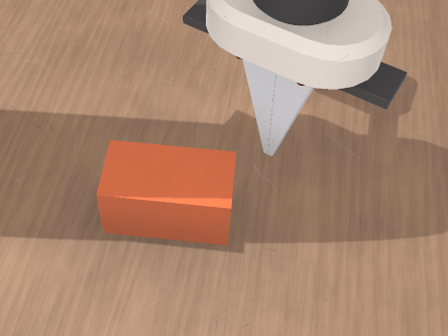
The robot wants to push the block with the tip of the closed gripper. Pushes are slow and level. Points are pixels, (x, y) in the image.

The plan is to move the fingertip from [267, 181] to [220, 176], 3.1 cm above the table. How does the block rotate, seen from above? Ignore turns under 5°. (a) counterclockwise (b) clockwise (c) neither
c
